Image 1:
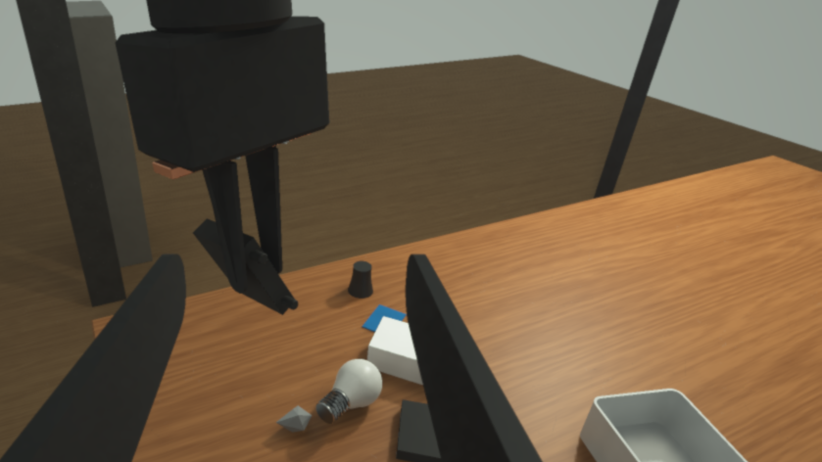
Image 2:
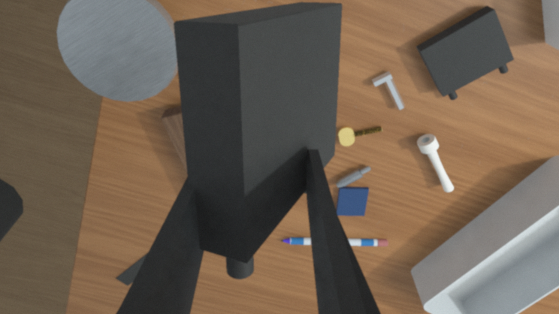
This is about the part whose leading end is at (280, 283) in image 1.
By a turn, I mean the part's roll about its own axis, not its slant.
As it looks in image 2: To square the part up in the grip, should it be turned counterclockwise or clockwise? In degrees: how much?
Counterclockwise, 24.5°
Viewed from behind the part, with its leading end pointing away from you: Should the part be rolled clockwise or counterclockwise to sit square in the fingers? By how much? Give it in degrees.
Counterclockwise, 24.5°
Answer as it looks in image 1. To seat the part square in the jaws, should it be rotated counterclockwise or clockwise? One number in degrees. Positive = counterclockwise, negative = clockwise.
-24.5
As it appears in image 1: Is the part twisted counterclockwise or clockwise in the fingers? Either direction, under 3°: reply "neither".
Counterclockwise
